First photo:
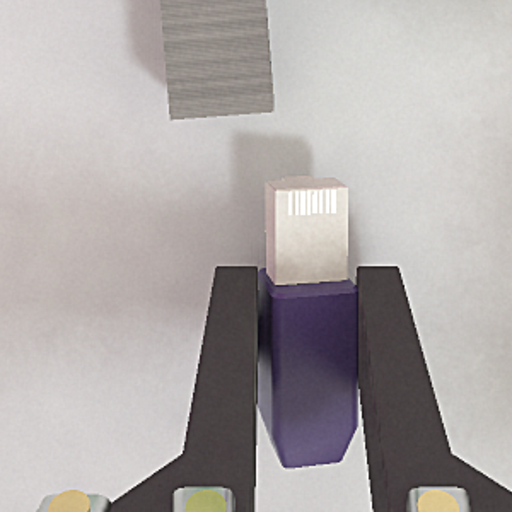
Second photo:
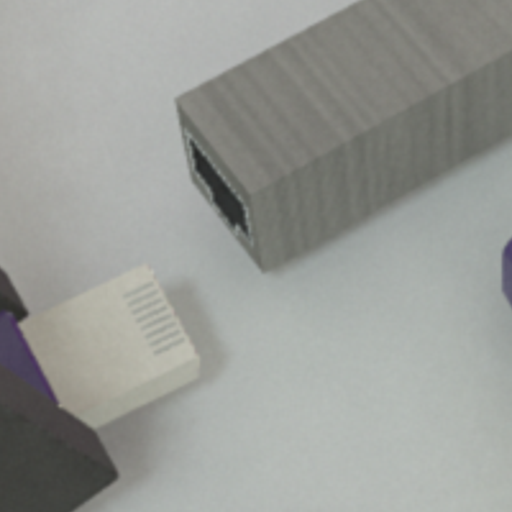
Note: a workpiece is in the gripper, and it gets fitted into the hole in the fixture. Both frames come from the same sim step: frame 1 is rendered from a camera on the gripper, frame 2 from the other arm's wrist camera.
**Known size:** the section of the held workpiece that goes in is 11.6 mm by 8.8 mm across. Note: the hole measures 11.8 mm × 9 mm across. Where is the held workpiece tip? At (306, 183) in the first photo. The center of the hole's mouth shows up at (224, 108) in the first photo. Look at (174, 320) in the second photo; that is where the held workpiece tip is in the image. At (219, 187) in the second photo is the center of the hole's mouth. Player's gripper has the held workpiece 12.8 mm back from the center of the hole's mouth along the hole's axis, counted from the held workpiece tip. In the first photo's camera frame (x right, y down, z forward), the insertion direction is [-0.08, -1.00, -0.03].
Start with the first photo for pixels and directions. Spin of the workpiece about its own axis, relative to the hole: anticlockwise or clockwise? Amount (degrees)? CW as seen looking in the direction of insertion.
clockwise, 13°
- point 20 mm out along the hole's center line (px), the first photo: (234, 234)
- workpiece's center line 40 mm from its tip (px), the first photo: (306, 432)
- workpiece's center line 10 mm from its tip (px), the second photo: (87, 361)
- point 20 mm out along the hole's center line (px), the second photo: (58, 275)
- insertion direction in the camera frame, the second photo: [0.83, -0.49, 0.28]
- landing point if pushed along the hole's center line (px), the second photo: (277, 261)
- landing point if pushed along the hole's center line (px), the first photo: (300, 102)
